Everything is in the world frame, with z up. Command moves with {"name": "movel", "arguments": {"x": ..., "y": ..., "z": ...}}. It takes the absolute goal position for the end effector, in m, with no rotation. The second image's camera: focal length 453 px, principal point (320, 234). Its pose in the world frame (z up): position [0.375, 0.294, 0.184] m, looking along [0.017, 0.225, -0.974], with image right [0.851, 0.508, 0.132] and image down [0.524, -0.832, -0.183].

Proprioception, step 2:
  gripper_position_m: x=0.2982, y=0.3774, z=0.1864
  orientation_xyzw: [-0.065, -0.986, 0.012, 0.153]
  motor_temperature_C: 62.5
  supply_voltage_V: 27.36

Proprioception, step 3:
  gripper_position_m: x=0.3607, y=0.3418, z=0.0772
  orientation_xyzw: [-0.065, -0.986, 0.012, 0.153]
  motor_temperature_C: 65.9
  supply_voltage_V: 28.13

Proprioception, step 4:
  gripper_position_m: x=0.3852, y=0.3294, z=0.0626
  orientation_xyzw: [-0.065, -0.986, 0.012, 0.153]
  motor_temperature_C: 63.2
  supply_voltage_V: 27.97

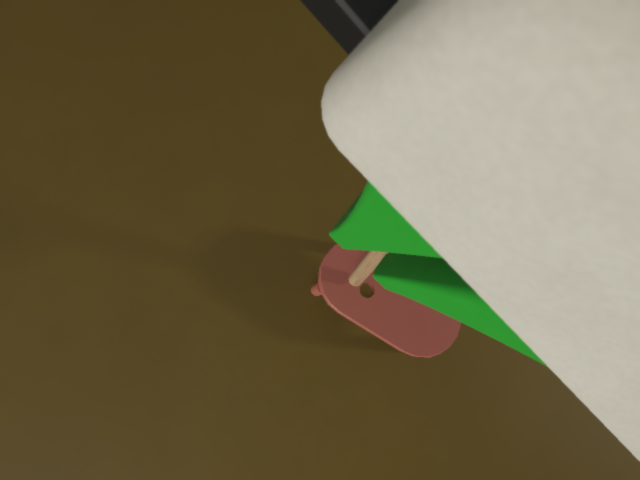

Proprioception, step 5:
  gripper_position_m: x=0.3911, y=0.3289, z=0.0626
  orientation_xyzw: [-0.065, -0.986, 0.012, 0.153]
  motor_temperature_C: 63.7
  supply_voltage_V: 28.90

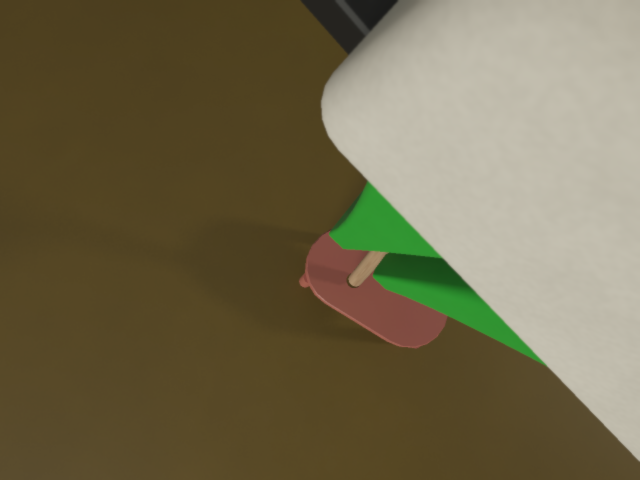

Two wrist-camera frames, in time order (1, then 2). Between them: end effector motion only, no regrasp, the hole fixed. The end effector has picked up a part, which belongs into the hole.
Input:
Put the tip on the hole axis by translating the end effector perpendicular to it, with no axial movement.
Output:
{"name": "movel", "arguments": {"x": 0.3911, "y": 0.3287, "z": 0.0626}}

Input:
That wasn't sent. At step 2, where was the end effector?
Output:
x=0.2982, y=0.3774, z=0.1864

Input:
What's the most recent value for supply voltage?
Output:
28.90 V
